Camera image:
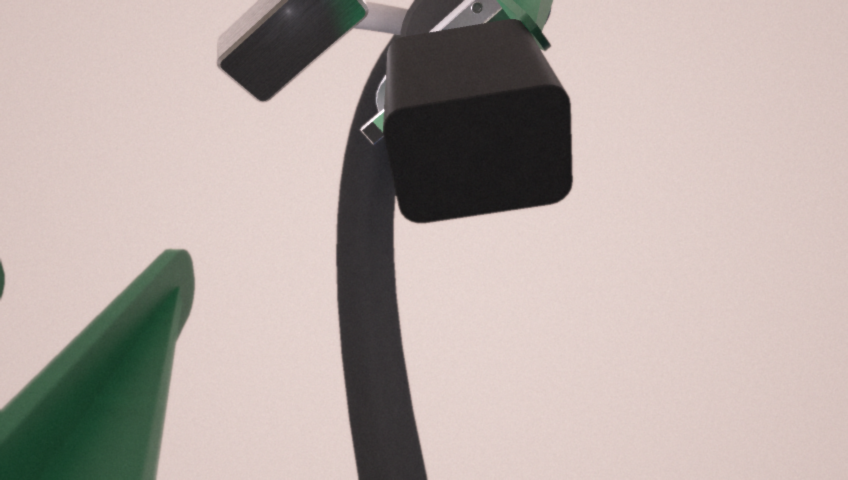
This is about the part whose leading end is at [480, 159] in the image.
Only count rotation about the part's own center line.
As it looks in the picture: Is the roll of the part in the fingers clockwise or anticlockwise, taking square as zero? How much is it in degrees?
31° clockwise
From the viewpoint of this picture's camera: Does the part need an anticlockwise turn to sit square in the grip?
Yes
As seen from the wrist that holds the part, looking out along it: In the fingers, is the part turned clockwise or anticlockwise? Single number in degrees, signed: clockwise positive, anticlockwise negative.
-31
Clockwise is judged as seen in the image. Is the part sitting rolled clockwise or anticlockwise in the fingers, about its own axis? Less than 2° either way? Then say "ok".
Clockwise
